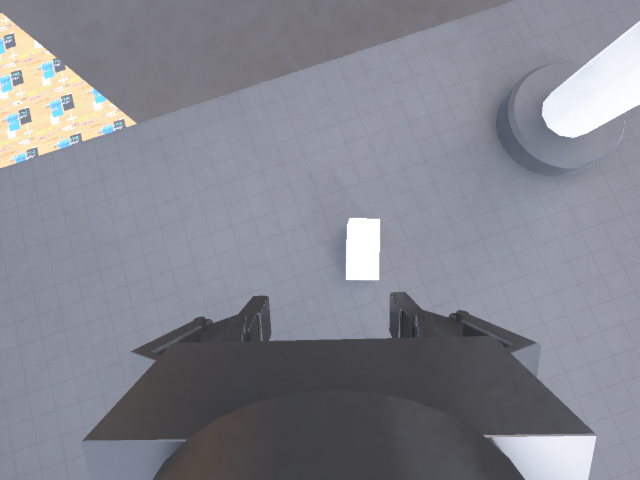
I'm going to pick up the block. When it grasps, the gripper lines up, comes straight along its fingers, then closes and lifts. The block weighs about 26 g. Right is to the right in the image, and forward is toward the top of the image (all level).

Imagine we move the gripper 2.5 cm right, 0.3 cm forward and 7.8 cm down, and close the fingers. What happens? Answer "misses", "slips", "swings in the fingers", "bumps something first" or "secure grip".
misses

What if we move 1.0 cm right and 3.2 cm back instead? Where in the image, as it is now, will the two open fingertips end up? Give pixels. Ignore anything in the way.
(288, 381) and (411, 379)

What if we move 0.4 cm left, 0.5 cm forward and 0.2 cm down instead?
(264, 304) and (381, 301)
